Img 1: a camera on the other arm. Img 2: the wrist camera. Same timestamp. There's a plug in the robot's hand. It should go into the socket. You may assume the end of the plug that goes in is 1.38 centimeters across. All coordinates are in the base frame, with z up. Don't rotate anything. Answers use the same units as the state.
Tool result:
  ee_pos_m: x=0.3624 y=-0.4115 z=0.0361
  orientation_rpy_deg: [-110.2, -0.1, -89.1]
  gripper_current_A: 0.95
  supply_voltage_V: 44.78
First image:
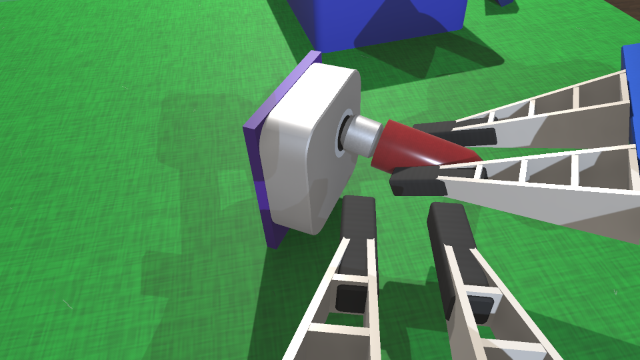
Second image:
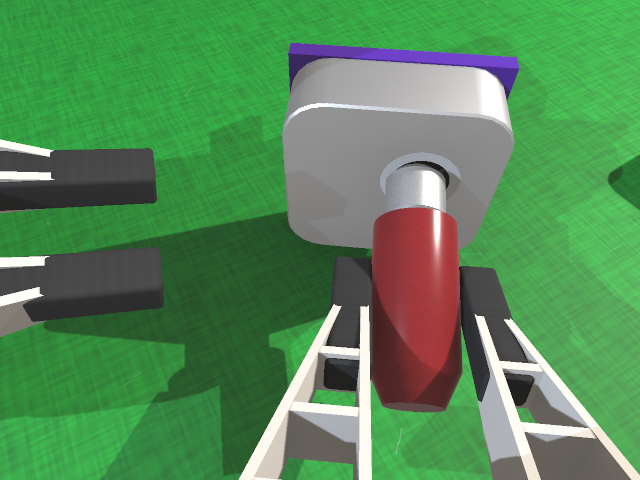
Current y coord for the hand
-0.4115 m
